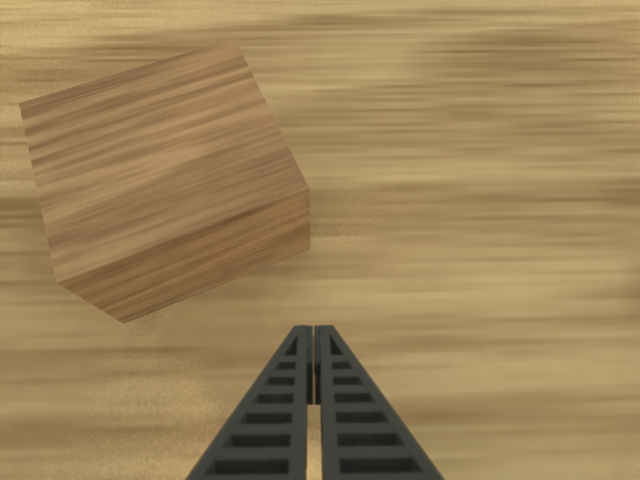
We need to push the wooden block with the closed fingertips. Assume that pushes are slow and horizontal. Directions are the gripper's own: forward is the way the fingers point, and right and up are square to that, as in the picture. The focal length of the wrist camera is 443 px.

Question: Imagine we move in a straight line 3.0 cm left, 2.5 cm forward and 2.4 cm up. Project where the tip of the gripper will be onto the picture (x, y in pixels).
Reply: (202, 216)

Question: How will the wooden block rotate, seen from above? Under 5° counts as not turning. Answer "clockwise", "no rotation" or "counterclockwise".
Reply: no rotation

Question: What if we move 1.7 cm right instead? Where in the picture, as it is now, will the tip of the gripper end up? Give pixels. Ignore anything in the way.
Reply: (385, 344)

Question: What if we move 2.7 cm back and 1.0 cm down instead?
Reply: (314, 469)

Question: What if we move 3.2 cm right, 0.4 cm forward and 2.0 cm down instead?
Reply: (432, 399)

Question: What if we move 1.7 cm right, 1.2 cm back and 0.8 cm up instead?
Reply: (392, 346)

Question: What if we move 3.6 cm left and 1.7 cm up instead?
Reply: (153, 284)

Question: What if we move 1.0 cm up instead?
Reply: (313, 310)
